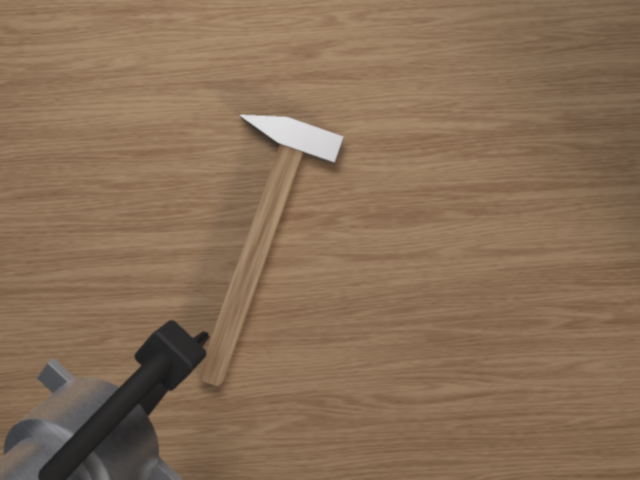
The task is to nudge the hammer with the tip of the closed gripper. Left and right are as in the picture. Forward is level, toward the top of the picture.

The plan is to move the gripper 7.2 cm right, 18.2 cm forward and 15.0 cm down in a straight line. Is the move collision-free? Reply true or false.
false
